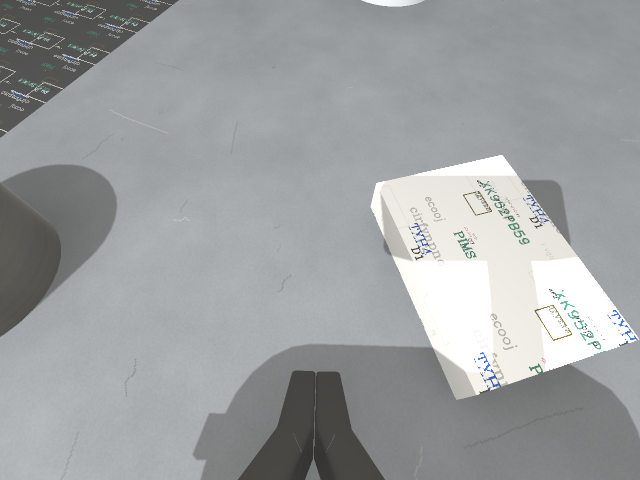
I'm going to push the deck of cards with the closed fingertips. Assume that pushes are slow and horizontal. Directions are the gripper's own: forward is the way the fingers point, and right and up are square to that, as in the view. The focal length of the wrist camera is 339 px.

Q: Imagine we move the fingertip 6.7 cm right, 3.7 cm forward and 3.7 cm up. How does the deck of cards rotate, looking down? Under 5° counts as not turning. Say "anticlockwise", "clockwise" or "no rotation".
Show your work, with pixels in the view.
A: The push goes from (315, 387) to (487, 252).
In the view, it goes mostly right.
The center of mass is at (482, 261).
The push's line passes through the center of mass.
Pushing right, through the center of mass, slides it with almost no turn.
Answer: no rotation
